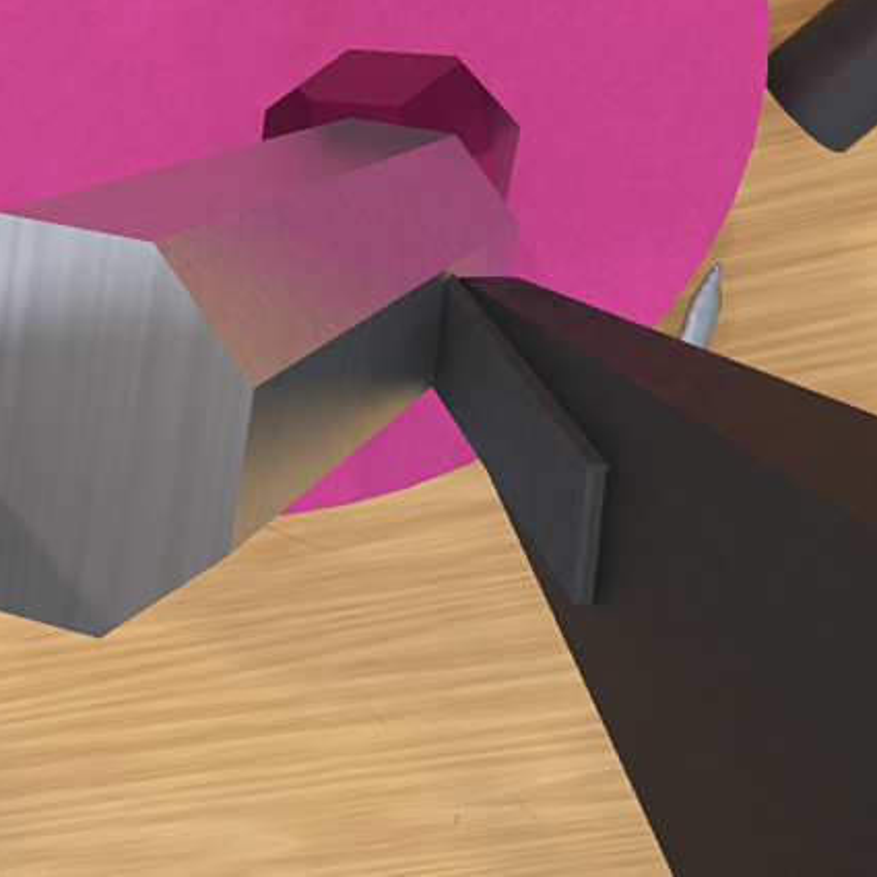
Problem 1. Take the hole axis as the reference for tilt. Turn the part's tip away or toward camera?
toward

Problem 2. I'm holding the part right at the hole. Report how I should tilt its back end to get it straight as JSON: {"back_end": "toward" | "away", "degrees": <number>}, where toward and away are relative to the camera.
{"back_end": "away", "degrees": 27}

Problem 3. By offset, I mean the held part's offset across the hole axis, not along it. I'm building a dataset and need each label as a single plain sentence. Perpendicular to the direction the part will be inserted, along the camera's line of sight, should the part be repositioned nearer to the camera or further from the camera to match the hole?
It should be repositioned nearer to the camera.

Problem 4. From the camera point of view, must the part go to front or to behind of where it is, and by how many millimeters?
To front, 1 mm

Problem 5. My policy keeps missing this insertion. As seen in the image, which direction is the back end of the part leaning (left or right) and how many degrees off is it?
Left, 14 degrees

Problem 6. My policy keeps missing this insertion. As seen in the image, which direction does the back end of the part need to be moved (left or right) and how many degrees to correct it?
Right, 14 degrees

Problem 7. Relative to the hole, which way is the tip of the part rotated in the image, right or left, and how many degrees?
Right, 14 degrees

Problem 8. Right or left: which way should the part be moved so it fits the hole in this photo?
right

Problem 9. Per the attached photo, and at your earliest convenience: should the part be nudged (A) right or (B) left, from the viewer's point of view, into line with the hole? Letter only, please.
A
